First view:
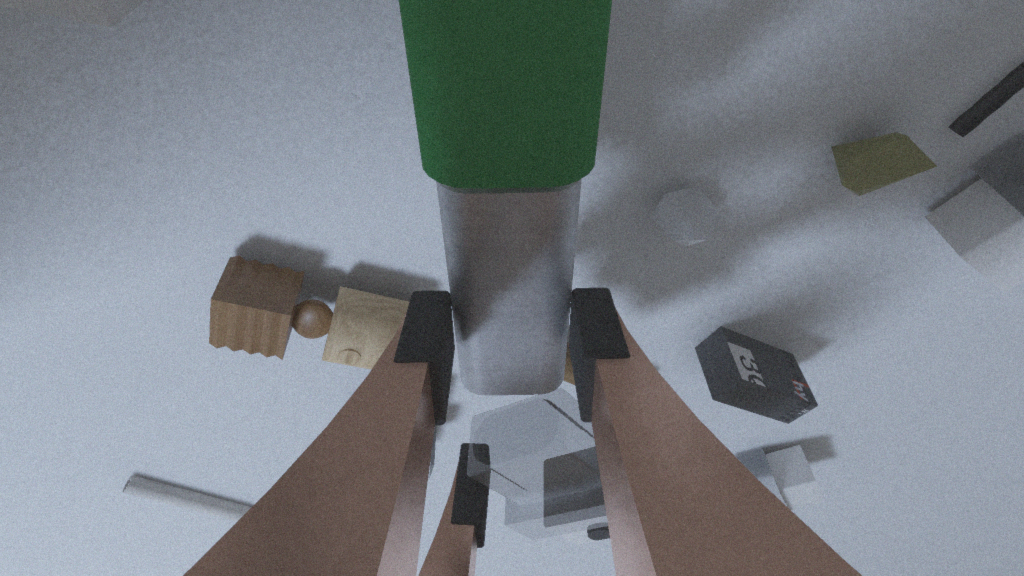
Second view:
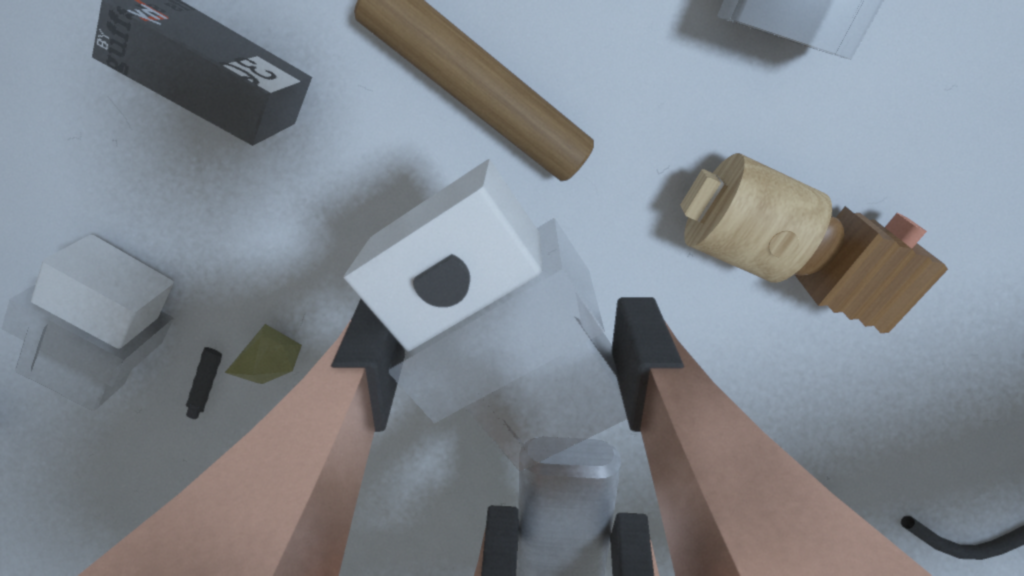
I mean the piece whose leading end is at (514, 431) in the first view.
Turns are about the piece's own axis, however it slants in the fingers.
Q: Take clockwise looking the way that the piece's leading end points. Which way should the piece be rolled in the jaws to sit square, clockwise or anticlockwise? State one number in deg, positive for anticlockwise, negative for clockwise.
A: 2
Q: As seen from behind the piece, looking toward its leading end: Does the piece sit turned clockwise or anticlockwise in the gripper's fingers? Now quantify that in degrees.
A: Clockwise, 2 deg
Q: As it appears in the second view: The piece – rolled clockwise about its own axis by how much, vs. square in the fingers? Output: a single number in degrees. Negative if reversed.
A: 2
